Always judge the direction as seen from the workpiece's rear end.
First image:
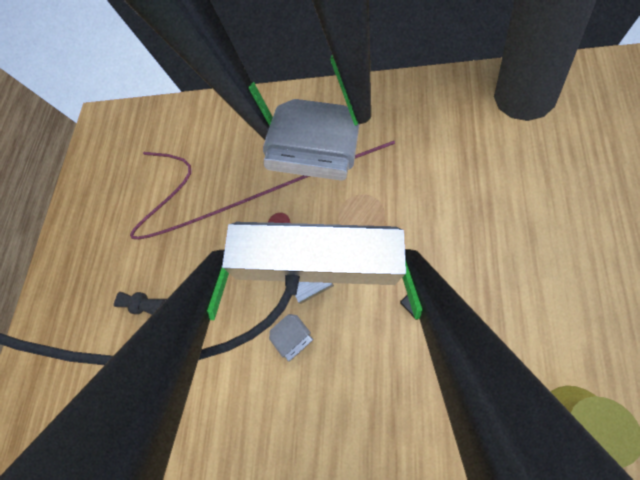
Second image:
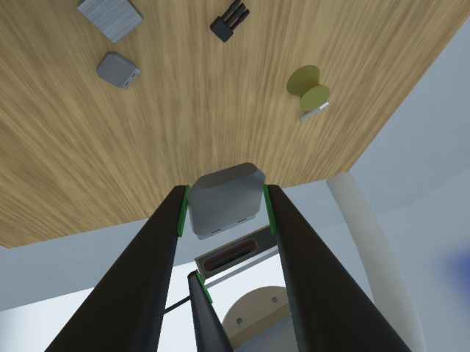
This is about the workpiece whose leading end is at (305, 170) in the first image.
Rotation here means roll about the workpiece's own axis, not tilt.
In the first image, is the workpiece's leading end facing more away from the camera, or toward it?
Toward
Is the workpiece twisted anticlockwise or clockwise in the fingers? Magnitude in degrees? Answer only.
26° anticlockwise
